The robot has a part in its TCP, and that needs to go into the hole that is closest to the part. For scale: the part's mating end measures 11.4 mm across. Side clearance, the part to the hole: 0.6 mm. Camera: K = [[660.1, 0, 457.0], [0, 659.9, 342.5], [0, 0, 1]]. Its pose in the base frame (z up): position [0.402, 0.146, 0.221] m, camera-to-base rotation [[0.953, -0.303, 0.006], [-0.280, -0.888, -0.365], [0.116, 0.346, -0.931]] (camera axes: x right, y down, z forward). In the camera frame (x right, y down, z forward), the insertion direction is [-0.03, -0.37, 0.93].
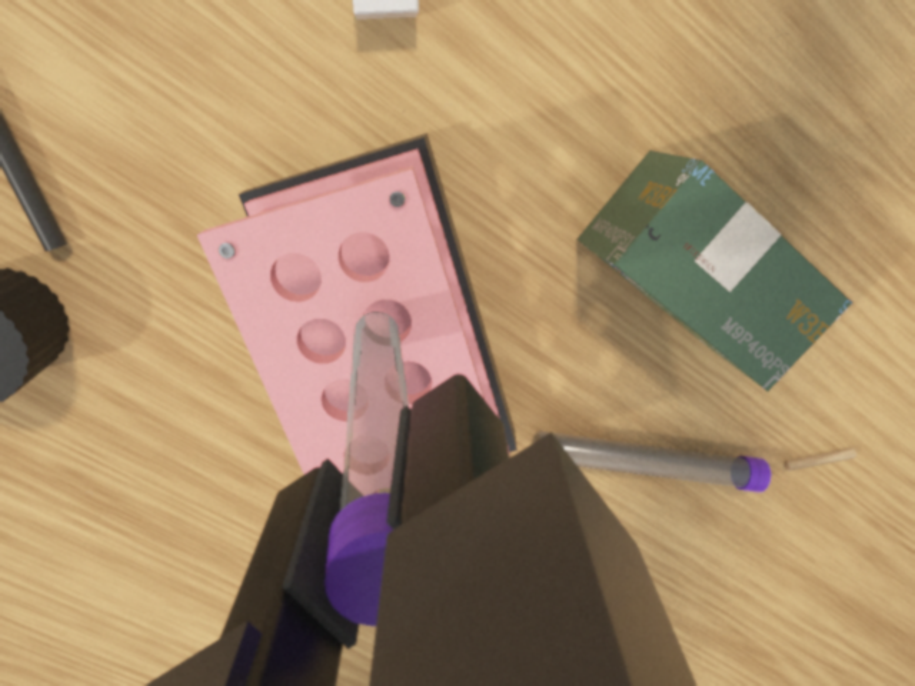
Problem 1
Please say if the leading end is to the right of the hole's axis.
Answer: no
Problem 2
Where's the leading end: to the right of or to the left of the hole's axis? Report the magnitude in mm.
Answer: 2.1 mm left
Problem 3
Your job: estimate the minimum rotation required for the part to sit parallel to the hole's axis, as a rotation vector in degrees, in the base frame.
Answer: [1, -6, 0]
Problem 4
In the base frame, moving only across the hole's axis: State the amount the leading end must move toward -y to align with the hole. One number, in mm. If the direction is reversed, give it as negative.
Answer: -0.9
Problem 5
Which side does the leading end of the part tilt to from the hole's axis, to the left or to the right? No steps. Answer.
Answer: left
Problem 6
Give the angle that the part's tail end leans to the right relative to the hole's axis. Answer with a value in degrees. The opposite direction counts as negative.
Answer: 5
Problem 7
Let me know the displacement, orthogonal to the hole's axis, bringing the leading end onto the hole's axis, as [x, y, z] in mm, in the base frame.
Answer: [2.9, 0.9, 0.3]
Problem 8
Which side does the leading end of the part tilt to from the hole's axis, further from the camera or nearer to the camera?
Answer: further
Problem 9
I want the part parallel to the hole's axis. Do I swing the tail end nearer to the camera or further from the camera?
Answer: further
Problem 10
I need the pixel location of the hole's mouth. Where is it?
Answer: x=387, y=322
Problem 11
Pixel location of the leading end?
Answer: x=376, y=332
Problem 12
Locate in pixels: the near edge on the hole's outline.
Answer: x=392, y=299
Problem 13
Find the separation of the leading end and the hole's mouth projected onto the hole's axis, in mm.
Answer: 2.1
